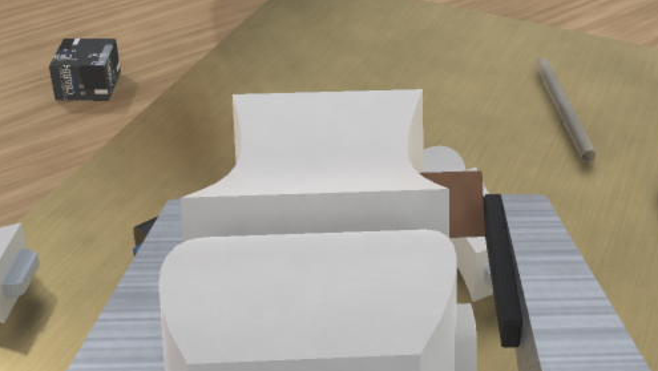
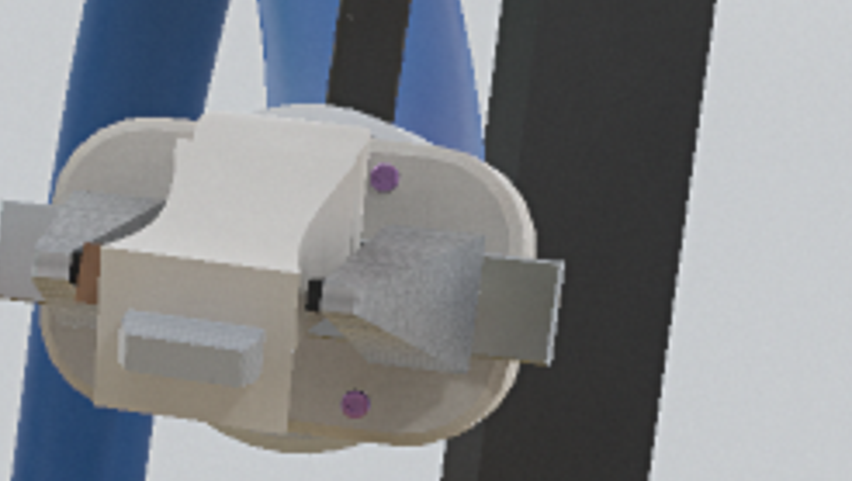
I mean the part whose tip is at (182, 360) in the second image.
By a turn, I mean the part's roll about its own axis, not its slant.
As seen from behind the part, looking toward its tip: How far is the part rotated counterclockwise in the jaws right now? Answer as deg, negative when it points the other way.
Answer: 1.2
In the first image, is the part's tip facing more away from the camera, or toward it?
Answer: Away
